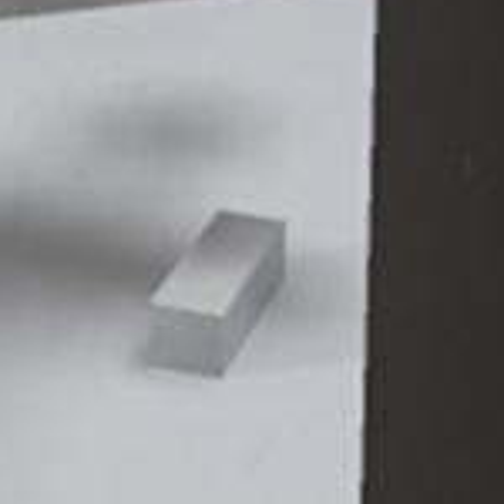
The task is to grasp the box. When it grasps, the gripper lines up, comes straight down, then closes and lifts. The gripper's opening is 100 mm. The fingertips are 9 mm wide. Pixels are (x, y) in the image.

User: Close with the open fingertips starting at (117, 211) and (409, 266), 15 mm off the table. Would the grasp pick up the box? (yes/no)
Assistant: yes
